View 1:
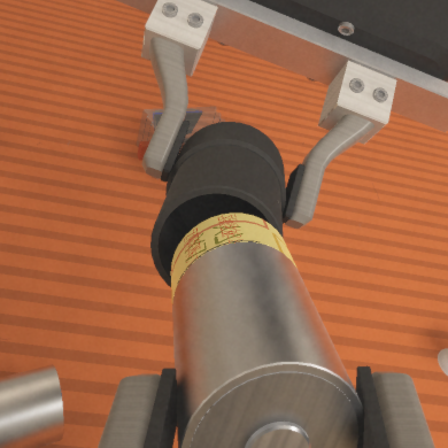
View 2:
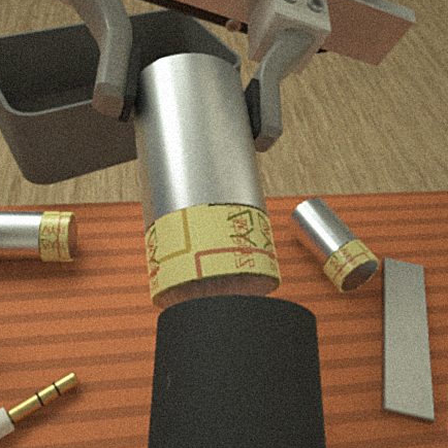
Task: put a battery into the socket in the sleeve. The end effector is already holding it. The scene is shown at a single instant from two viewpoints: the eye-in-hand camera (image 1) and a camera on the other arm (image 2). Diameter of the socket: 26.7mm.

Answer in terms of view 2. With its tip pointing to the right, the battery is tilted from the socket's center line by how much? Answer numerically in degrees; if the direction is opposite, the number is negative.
+9.1

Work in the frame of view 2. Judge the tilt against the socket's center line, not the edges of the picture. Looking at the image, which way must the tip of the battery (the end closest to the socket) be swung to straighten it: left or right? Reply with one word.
left

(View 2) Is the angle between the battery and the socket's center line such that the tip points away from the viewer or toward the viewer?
Away

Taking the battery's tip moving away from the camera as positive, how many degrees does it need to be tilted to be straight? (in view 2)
-5.6°

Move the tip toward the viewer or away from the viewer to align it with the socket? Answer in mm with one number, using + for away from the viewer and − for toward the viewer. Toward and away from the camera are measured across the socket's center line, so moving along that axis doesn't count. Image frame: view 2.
-0.5

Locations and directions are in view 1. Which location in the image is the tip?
(231, 267)

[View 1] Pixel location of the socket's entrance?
(217, 248)

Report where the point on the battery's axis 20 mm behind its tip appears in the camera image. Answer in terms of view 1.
(244, 320)

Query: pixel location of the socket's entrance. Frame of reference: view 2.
(236, 320)

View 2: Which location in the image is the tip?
(217, 295)

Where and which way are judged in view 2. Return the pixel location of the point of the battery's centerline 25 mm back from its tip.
(201, 183)

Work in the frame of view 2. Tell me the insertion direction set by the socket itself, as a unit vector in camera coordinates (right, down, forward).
[0.00, 0.88, -0.48]

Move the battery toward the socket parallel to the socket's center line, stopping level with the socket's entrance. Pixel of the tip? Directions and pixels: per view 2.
(216, 321)

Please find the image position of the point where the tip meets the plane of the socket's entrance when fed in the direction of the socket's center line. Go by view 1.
(232, 255)
